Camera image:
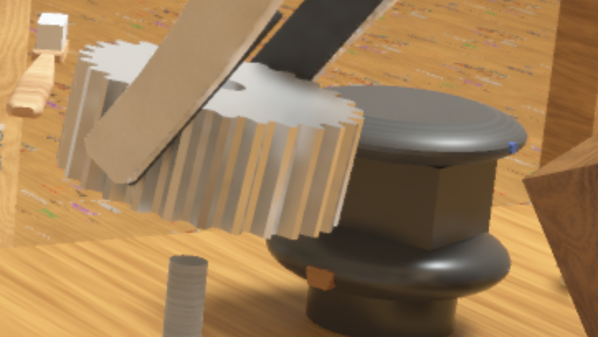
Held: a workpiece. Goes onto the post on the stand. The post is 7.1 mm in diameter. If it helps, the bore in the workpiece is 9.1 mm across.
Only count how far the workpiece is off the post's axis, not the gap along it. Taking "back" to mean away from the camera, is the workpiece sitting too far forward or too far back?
too far back
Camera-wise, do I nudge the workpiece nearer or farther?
nearer
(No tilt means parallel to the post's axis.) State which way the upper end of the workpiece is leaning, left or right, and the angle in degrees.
Right, 8 degrees
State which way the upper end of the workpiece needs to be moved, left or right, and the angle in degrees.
Left, 8 degrees
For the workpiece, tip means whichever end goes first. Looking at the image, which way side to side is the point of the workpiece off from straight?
Left
